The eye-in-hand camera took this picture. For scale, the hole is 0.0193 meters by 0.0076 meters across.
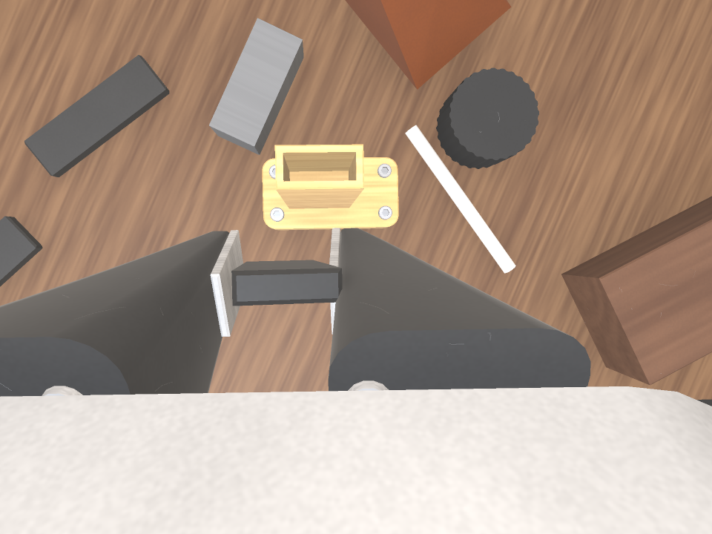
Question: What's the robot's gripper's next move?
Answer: Swing the grasped part's upper end 5° left, pivoting on its tip. Shift the grasped part 10.4 mm right and 27.5 mm up in the image. Then slide it straight in.
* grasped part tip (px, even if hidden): (280, 271)
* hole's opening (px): (319, 166)
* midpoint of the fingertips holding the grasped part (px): (288, 257)
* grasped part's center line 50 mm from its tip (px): (286, 283)
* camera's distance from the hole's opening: 14.3 cm
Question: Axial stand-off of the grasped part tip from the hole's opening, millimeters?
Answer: Hard to tell from nearly end-on: roughly 0 to 10 mm. A look from the side would help.
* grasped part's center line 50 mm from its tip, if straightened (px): (259, 283)
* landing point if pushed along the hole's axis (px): (280, 270)
